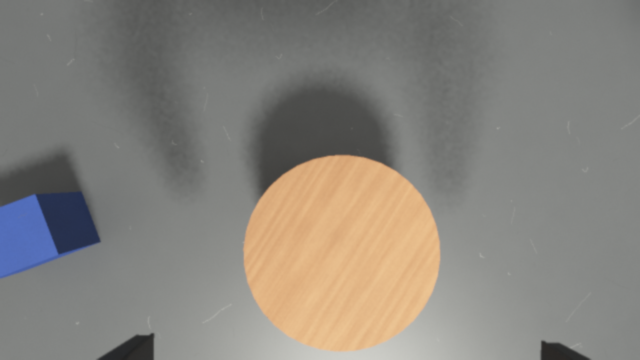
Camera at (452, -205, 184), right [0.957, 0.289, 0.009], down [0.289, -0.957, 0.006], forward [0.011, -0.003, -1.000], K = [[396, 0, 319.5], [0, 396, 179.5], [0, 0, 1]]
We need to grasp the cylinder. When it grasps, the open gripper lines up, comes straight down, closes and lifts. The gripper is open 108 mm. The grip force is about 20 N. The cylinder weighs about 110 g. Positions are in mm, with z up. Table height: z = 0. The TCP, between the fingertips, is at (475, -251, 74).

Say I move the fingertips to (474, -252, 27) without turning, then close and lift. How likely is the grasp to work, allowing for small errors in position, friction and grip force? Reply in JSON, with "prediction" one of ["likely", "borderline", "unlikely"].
{"prediction": "borderline"}

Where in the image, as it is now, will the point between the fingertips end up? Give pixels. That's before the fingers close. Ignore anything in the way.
(336, 308)
